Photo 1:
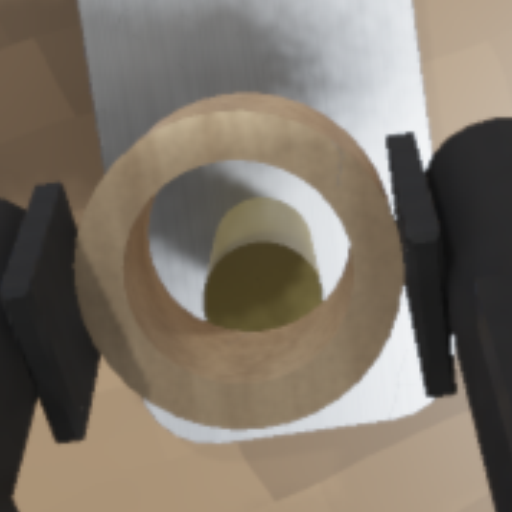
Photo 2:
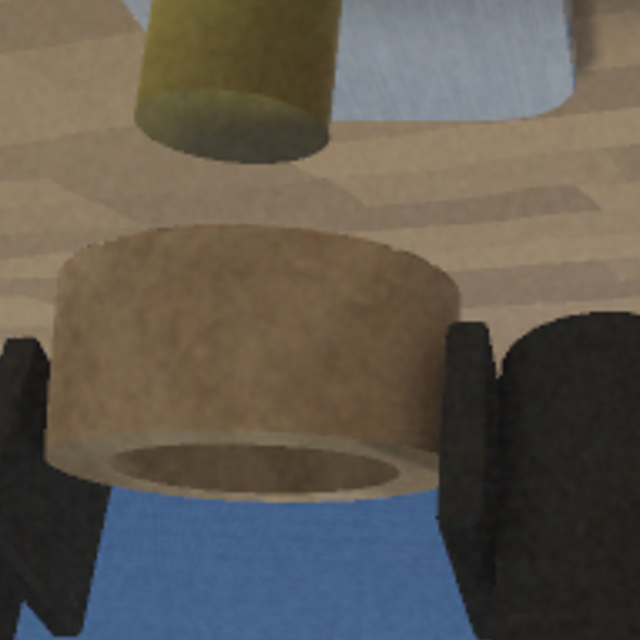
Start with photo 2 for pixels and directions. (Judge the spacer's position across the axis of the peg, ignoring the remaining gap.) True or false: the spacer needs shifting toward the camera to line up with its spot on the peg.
True

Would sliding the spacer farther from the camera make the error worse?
Yes

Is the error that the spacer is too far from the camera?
Yes

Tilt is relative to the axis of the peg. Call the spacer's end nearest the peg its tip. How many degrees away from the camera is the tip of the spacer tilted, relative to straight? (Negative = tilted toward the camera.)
3.0°

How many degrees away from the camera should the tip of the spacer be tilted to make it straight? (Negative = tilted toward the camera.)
-3.0°

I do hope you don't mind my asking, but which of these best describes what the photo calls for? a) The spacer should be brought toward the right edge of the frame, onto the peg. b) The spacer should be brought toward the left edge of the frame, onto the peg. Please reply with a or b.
b

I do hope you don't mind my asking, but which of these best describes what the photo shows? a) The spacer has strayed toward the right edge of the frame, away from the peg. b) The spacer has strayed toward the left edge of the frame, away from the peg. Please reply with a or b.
a

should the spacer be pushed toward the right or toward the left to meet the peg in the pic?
toward the left

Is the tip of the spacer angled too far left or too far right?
Too far left

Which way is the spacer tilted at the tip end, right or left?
Left

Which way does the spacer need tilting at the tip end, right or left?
Right
